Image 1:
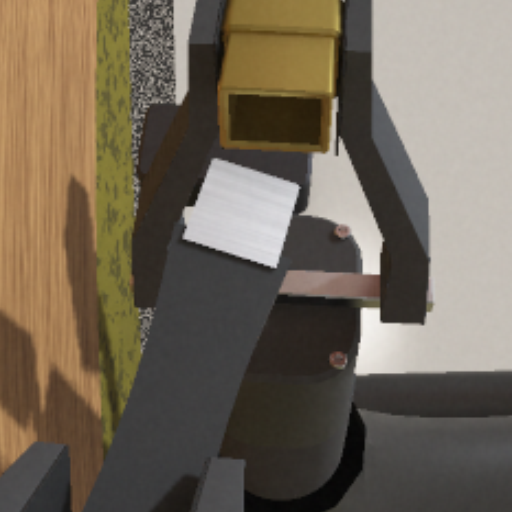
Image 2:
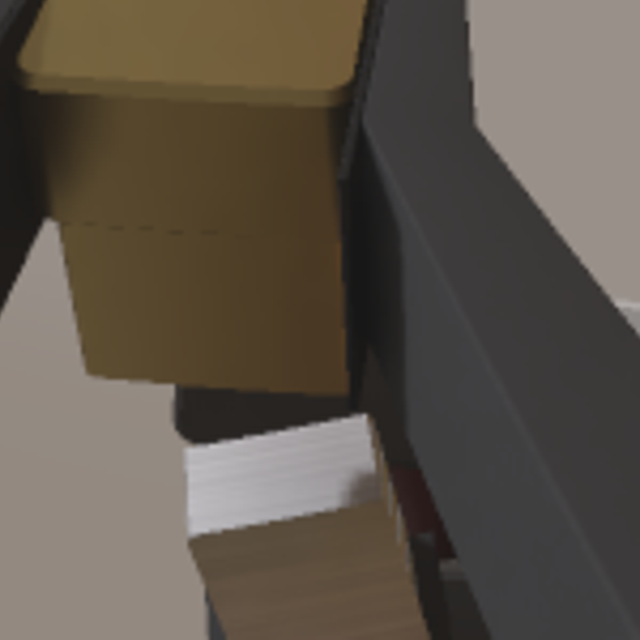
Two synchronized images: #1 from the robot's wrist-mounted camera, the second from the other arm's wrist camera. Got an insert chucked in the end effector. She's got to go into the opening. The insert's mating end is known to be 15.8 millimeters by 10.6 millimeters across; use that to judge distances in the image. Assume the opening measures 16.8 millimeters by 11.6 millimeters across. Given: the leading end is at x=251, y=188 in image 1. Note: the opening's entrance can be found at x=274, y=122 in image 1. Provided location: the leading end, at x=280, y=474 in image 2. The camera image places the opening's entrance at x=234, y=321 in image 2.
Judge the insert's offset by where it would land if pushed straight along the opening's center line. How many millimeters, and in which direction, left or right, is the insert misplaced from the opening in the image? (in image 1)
3 mm, left

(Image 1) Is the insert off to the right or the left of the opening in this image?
The left

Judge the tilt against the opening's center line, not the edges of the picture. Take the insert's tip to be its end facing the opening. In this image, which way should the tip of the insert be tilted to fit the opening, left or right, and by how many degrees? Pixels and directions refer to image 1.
Left, 9 degrees

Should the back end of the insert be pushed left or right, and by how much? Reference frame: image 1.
Right, 9°

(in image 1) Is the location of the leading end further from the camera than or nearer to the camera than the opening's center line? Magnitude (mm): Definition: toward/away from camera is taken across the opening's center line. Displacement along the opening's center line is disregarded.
5 mm further

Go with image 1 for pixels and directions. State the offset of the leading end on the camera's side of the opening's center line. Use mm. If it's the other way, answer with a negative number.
-5

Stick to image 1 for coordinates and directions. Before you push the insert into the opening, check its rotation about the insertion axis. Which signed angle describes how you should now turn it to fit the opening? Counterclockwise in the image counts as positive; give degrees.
+12°

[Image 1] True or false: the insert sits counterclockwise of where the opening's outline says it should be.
False.

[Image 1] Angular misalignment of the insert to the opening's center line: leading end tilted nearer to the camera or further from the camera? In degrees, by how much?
3 degrees nearer

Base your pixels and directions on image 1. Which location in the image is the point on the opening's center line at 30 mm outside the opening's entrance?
x=261, y=250

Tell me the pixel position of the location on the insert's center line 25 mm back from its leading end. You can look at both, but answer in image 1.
x=213, y=303

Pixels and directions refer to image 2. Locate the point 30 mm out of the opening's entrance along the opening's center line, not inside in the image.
x=266, y=560

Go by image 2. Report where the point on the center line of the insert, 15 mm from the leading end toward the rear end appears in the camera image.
x=322, y=591

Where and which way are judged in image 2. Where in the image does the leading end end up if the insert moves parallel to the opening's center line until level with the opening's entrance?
x=267, y=367

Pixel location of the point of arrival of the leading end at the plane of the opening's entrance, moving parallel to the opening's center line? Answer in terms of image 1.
x=257, y=140
